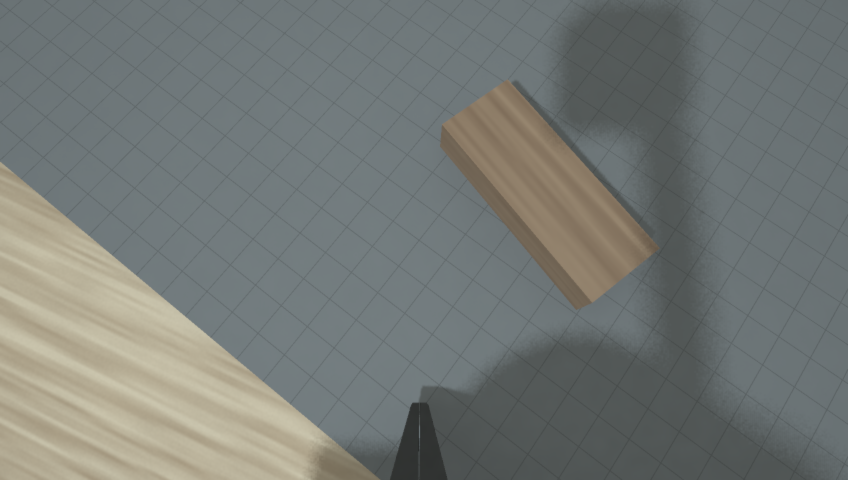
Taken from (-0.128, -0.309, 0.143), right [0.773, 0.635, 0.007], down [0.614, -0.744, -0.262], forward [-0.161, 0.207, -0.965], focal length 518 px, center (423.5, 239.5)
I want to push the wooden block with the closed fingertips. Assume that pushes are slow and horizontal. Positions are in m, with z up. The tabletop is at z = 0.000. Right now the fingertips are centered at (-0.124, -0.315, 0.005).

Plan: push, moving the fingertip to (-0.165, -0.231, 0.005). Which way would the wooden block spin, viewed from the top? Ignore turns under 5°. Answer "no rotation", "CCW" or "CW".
CW

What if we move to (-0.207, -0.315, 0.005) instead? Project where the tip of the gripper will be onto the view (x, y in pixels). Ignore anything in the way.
(190, 212)

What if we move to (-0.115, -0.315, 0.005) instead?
(445, 432)
